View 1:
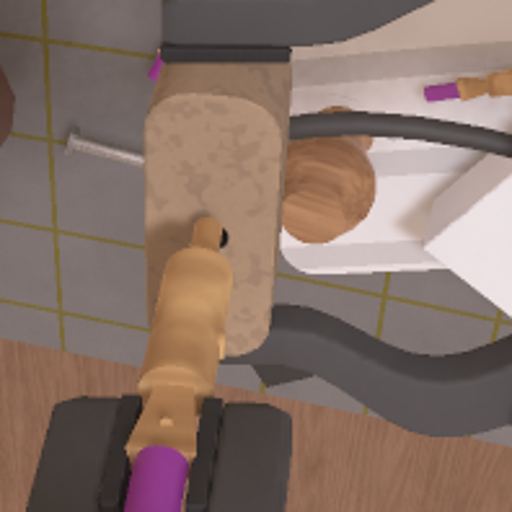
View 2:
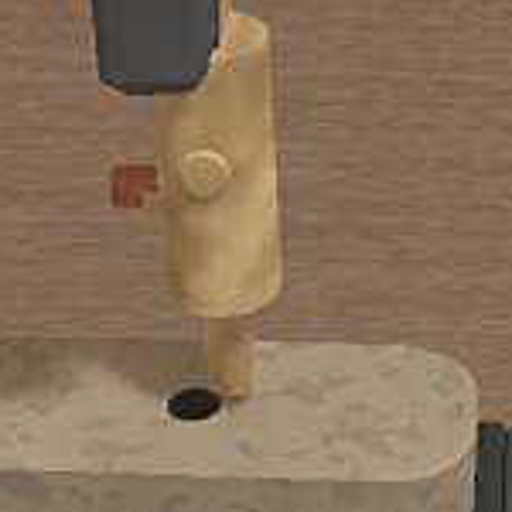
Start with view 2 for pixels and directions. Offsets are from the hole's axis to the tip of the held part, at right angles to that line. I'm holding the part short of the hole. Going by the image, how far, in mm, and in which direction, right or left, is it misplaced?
3.2 mm, right

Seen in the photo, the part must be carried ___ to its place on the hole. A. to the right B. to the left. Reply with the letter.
B

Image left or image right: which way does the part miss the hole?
Image right
